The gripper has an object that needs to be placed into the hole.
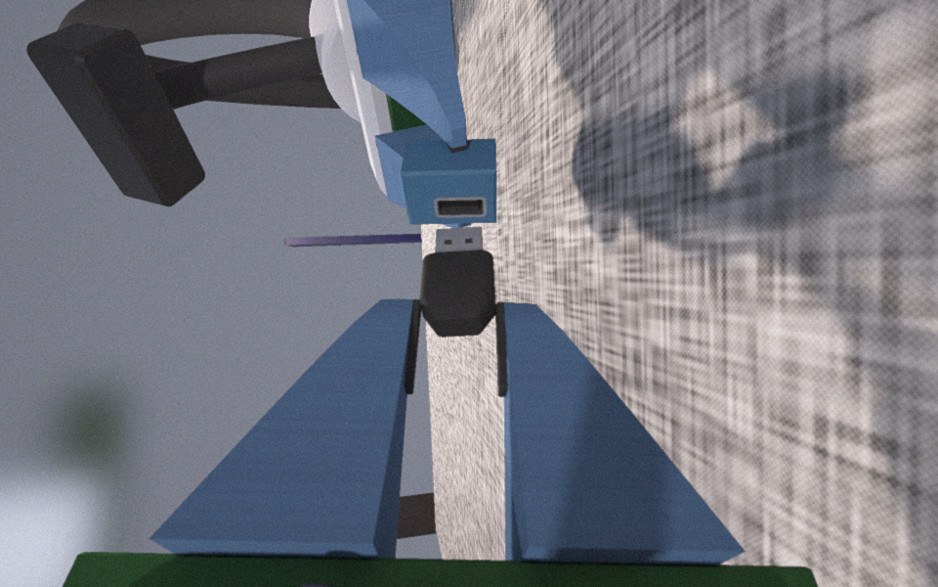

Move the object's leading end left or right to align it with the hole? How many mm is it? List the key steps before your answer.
Tip at x=459, y=233, hole at x=460, y=207
Gap along the axis ≈ 8.9 mm
Pushed straight in, it lands at x=460, y=212
Its miss has a component of 0.5 px right
Scale that way ≈ 3.64 px/mm
Offset = 0.5 / 3.64 = 0.1 mm
Answer: Left, 0.1 mm
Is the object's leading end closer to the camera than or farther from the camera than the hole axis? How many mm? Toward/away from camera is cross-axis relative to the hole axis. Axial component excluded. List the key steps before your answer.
Tip at x=459, y=233, hole at x=460, y=207
Gap along the axis ≈ 8.9 mm
Pushed straight in, it lands at x=460, y=212
Its miss has a component of 5.0 px farther from the camera
Scale that way ≈ 2.92 px/mm
Offset = 5.0 / 2.92 = 1.7 mm
Answer: Farther, 1.7 mm
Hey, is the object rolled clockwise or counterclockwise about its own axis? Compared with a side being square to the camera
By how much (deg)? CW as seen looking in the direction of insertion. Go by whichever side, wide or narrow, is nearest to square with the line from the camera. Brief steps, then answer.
Across its tip, its midline runs from x=436, y=235 to x=482, y=232
Square to the camera, that would run from x=436, y=233 to x=482, y=234
So it's rolled about 6° counterclockwise
Answer: Counterclockwise, 6 deg
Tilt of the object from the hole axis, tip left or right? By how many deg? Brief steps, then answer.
Tip at x=459, y=233
30 mm back along its center line: x=458, y=322
If it were straight, that would be at x=454, y=322
The difference has a component of 3.8 px right
At about 4.51 px/mm, that's 3.8 / 4.51 = 0.8 mm
Its rear end leans asin(0.8 / 30) = 2° that way, so its tip points left
Answer: Left, 2 deg
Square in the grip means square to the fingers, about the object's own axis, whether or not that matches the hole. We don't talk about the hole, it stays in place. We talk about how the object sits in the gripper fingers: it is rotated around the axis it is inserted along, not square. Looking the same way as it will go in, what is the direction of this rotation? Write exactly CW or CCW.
CCW
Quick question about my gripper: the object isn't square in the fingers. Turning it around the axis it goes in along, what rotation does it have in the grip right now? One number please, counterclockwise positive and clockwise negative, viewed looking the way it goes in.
7°
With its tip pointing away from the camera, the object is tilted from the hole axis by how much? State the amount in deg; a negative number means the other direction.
0
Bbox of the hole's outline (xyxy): [436, 199, 483, 215]
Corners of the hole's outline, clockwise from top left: x=436, y=200, x=483, y=199, x=483, y=214, x=438, y=215
